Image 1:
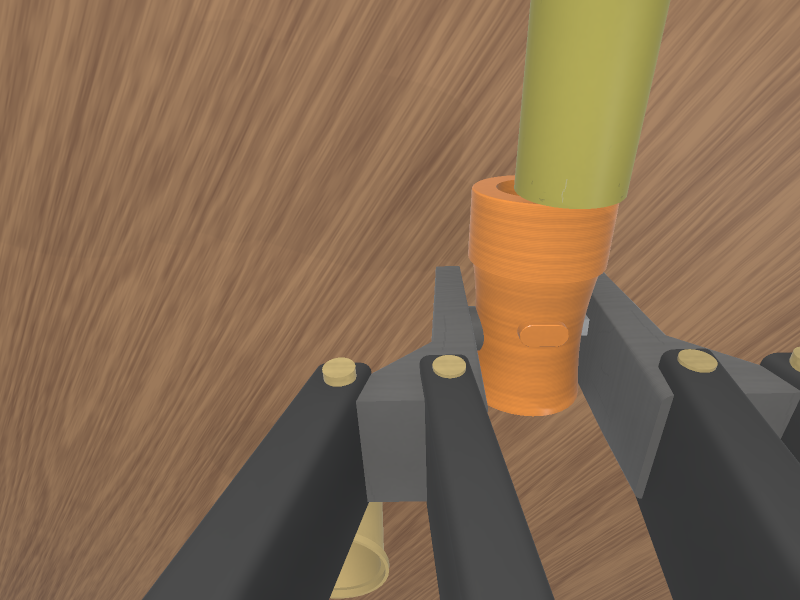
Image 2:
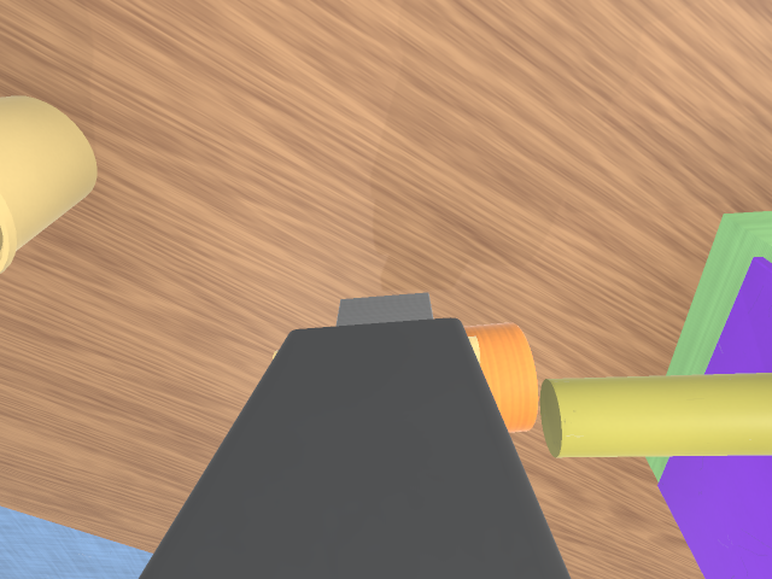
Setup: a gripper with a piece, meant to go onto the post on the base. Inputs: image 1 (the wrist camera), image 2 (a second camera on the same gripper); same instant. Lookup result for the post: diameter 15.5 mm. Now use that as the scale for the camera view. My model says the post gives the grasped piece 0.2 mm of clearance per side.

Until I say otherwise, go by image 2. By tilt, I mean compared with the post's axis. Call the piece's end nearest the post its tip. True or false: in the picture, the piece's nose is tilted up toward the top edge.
True
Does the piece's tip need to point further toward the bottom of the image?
Yes
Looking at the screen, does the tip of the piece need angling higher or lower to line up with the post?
Lower
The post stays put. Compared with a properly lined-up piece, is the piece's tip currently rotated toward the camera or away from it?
The tip is rotated 6° away from the camera.
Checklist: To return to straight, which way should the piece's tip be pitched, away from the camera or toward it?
The tip should be pitched 6° toward the camera.
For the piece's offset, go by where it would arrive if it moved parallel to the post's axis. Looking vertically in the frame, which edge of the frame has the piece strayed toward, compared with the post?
The top edge
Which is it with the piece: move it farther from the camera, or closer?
Move it closer to the camera, 8.1 mm.
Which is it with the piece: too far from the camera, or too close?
Too far from the camera, 8.1 mm.
